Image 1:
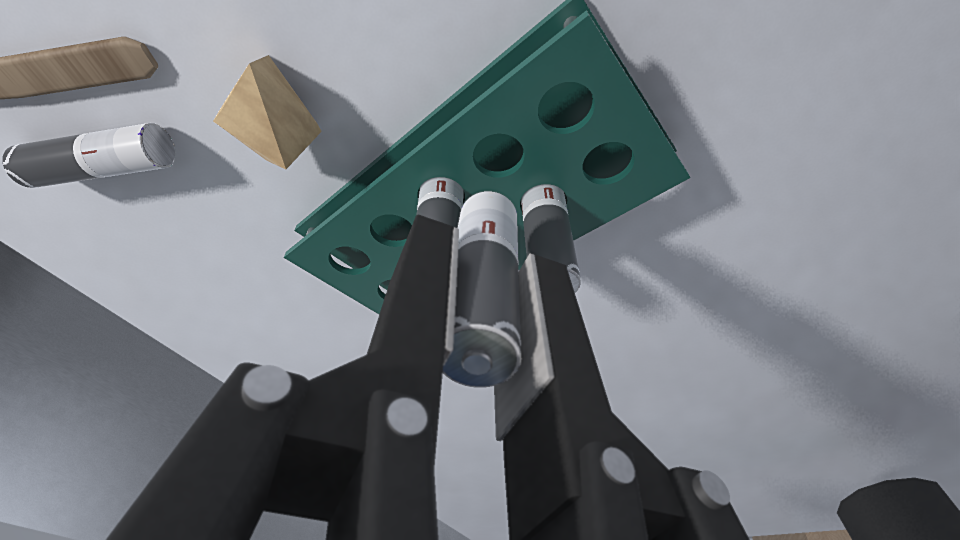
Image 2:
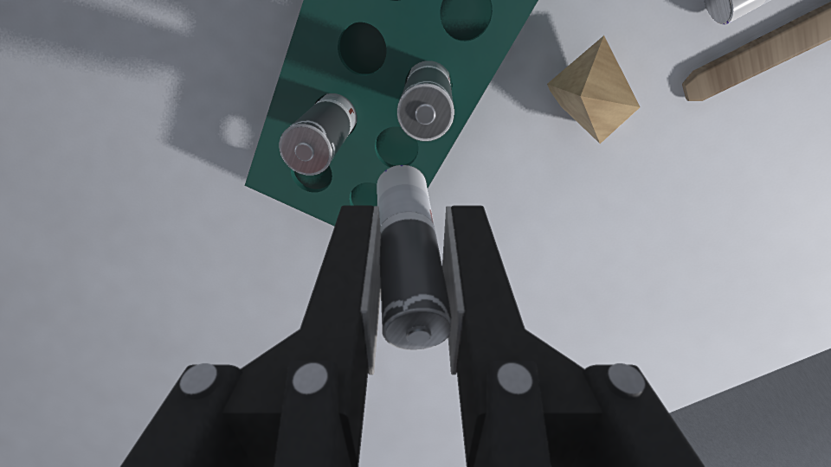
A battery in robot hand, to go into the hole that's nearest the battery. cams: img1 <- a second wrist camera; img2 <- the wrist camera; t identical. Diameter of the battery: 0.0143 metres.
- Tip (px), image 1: [488, 216]
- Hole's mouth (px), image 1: [498, 156]
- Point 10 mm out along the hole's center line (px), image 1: [499, 176]
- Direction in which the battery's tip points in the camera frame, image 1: [0.06, -0.55, 0.83]
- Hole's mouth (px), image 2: [396, 148]
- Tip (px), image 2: [401, 185]
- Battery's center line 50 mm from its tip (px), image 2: [418, 331]
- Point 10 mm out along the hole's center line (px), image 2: [393, 158]
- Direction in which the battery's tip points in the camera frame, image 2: [-0.09, -0.67, 0.74]
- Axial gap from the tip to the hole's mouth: 30.0 mm
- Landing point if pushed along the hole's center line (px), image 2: [408, 150]
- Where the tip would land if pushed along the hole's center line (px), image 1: [487, 149]
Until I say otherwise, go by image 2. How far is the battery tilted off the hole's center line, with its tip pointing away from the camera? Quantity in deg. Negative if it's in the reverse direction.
-10
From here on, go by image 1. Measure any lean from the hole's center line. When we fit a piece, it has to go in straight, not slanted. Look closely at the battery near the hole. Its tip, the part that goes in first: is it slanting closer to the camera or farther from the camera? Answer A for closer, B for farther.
B
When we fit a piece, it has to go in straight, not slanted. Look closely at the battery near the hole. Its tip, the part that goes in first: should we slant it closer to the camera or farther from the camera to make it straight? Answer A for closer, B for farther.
A
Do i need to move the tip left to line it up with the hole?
No
